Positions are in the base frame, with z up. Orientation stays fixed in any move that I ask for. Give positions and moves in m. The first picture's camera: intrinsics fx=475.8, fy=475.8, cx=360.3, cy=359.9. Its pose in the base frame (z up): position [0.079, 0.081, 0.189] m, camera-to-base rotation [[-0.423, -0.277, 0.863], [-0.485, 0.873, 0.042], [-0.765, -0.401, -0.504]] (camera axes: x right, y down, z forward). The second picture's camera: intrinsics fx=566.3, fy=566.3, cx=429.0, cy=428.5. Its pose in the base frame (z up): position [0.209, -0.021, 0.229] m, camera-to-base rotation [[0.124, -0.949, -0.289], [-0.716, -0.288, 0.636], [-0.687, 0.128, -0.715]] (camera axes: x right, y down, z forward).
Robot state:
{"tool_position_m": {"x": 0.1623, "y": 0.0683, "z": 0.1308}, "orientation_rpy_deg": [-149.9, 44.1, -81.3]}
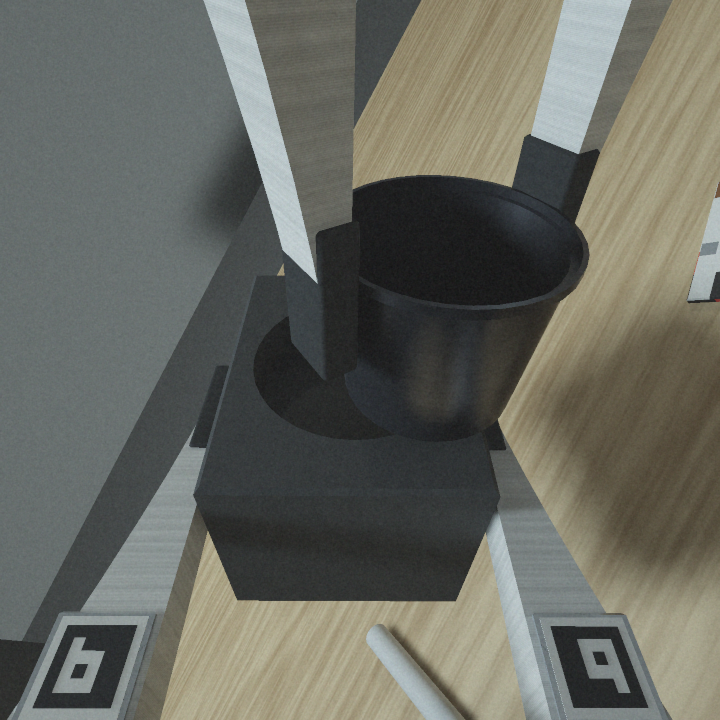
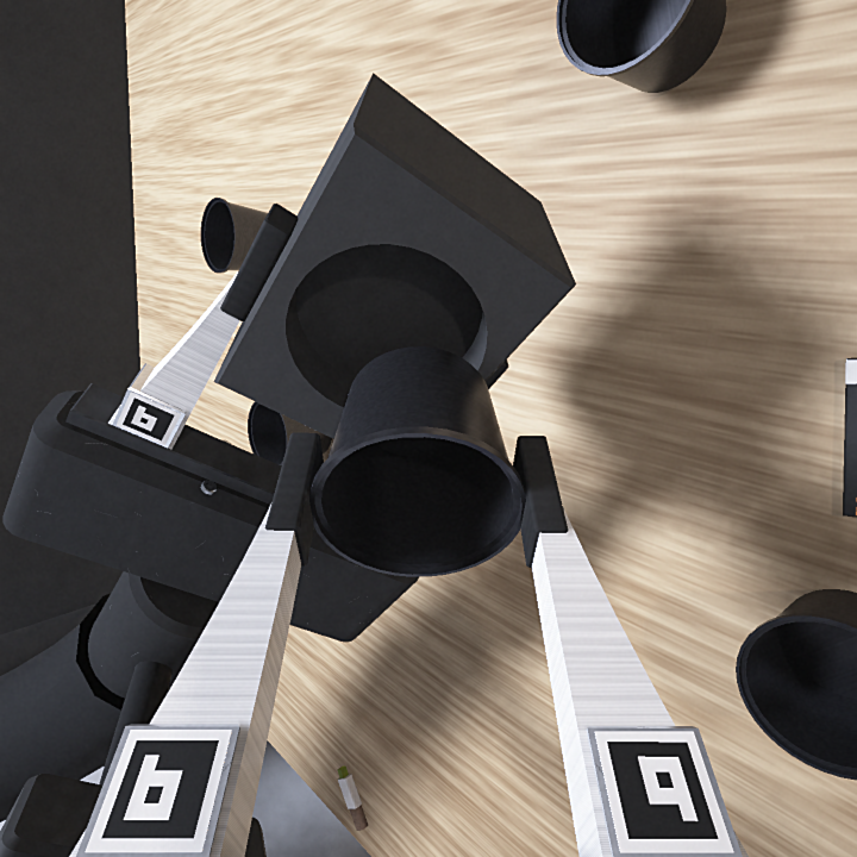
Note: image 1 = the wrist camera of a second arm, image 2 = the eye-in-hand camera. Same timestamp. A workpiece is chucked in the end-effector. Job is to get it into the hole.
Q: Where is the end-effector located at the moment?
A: {"x": 0.1623, "y": 0.0683, "z": 0.1308}

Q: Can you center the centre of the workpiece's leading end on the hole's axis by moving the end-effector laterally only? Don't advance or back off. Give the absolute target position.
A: {"x": 0.1778, "y": 0.0705, "z": 0.1433}
